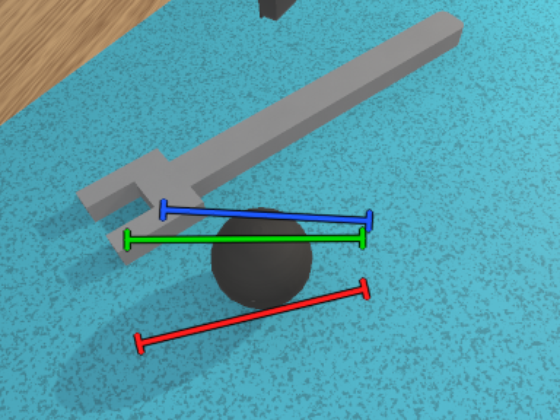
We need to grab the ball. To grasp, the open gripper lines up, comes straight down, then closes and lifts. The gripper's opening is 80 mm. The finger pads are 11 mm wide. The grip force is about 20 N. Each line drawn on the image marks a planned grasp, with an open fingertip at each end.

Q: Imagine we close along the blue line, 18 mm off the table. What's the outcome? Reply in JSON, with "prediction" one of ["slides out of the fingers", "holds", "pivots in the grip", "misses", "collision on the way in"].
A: {"prediction": "slides out of the fingers"}
